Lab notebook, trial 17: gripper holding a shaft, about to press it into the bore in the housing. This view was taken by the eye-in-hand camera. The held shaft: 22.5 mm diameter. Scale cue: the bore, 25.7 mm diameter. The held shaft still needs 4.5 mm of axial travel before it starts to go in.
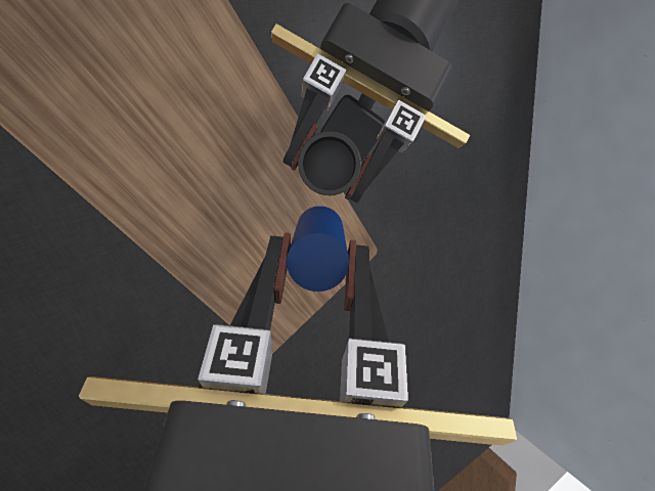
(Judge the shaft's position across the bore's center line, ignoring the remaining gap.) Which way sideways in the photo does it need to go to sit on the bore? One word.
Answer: right
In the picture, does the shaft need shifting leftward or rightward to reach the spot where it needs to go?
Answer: It needs shifting rightward.
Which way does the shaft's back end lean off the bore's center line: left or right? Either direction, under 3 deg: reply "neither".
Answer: neither
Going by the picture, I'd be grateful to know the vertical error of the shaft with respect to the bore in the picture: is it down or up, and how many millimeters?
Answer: Down, 31.1 mm
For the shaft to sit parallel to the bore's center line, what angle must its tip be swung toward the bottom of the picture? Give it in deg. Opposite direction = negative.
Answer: 9.8
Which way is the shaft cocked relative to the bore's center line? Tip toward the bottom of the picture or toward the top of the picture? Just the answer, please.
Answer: up
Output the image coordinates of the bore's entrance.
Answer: (329, 163)
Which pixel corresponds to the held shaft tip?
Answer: (320, 228)
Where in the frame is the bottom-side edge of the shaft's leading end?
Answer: (320, 250)
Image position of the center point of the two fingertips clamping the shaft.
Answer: (319, 243)
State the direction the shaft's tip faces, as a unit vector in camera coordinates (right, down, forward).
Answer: [0.00, -0.31, 0.95]
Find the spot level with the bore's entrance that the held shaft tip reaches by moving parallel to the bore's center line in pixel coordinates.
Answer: (320, 227)
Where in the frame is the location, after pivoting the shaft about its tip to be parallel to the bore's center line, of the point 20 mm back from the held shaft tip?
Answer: (319, 233)
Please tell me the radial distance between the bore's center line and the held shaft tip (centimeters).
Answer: 3.15
